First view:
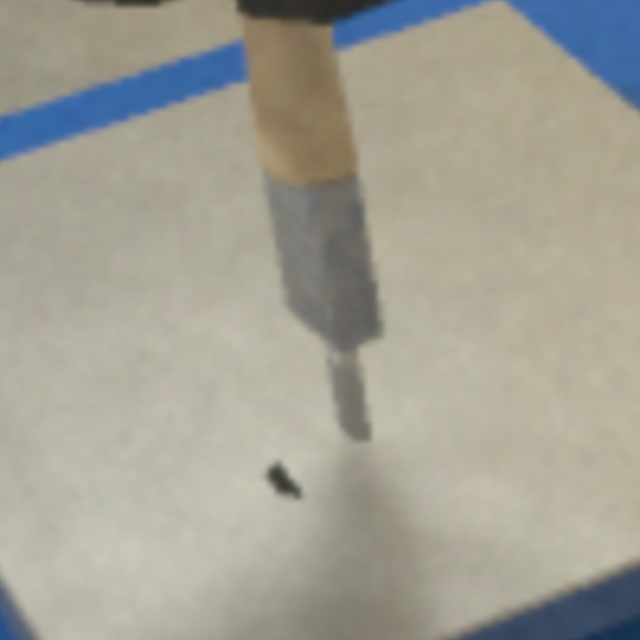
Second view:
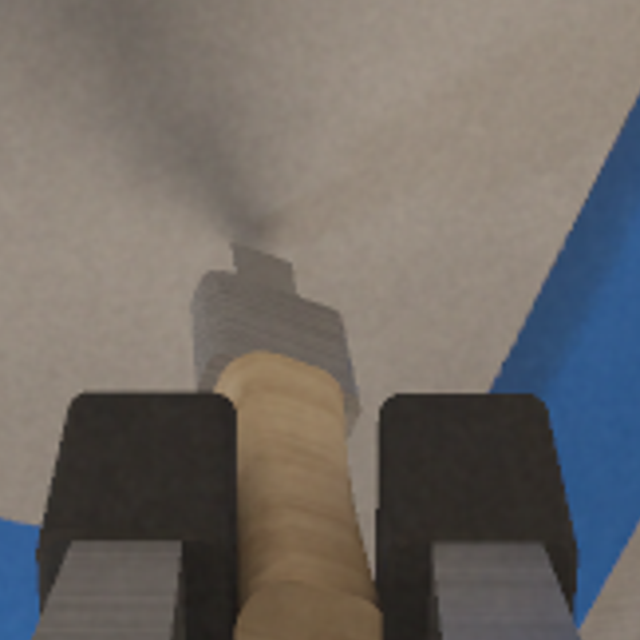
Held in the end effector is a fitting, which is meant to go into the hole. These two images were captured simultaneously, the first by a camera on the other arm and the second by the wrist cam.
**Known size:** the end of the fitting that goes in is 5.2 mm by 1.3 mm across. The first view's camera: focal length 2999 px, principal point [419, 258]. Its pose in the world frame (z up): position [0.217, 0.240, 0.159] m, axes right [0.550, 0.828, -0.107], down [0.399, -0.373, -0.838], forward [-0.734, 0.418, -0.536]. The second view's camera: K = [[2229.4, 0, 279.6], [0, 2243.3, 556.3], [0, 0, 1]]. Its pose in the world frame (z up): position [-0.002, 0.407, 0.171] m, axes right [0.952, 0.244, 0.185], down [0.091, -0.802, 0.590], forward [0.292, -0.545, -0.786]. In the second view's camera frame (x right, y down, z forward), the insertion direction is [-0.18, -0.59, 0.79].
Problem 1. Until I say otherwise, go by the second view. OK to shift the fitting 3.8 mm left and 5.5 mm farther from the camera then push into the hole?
No. Swing the fitting's tail end 5 deg right and 7 deg farther from the camera, pivoting on its leading end. Then make that move, and guide it straight in.
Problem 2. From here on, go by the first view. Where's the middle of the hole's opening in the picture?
[282, 481]
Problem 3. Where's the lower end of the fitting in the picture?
[353, 432]
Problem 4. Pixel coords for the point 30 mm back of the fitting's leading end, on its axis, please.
[295, 83]
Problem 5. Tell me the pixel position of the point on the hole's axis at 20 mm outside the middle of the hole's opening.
[247, 270]
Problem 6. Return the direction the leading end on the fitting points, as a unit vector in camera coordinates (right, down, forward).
[0.14, 0.90, 0.41]
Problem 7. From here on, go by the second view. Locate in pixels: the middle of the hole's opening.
[229, 319]
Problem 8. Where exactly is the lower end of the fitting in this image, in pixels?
[258, 258]
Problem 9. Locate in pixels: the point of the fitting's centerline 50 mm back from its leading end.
[309, 611]
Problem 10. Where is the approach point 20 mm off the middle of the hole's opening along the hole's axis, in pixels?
[275, 458]
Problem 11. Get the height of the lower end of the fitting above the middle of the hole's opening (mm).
1.8 mm
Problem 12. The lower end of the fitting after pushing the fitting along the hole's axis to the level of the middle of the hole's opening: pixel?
[254, 247]
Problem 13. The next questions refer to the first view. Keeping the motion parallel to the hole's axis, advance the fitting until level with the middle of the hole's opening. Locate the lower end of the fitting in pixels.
[355, 450]
